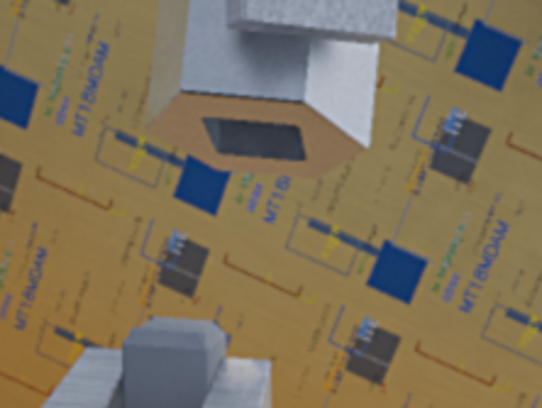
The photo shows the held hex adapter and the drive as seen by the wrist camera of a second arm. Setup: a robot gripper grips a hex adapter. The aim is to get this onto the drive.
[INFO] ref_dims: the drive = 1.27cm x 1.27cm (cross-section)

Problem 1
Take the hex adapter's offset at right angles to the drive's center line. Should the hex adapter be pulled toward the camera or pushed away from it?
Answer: pushed
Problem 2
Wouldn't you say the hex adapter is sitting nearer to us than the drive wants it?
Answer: Yes
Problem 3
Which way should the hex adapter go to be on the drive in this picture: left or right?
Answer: left
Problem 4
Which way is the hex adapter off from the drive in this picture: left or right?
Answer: right
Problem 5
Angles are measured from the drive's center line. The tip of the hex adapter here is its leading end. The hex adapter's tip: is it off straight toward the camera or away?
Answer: Toward, by 22°.
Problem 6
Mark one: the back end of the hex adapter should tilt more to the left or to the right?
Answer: left
